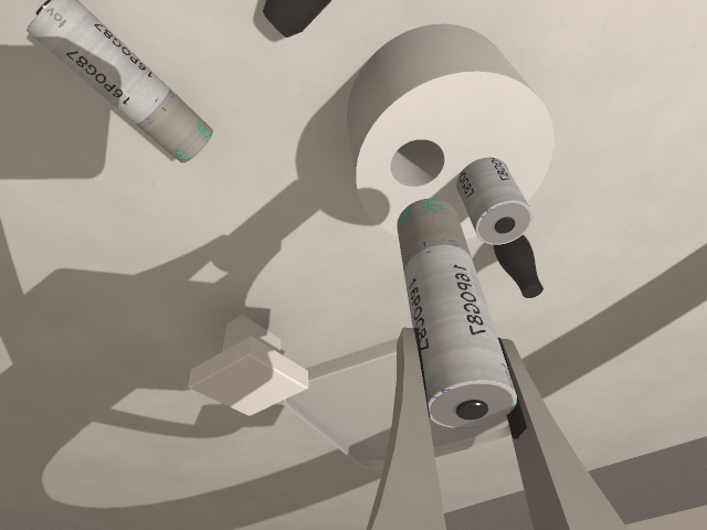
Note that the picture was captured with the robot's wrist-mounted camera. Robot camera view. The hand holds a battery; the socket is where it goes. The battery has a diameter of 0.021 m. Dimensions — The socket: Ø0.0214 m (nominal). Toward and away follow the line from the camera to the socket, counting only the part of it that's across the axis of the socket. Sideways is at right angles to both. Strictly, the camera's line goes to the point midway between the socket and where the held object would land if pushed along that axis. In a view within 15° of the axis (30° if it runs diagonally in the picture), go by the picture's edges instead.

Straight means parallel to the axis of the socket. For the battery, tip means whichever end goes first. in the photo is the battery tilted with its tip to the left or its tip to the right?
right
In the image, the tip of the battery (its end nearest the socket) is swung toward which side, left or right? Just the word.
right
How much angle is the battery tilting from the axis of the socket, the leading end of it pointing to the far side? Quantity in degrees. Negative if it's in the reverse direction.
+3
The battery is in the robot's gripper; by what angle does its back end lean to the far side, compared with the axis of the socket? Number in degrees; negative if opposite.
-3
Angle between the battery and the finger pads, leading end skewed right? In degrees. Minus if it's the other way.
-2
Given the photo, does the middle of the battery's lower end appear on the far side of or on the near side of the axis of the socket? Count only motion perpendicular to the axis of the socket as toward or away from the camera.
far side
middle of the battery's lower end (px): x=427, y=222
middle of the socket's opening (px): x=417, y=164
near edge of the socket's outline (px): x=410, y=141
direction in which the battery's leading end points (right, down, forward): [-0.03, -0.68, 0.73]
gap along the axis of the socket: 3.3 cm
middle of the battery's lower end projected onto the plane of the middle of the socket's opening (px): x=410, y=169
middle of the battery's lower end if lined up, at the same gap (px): x=435, y=216
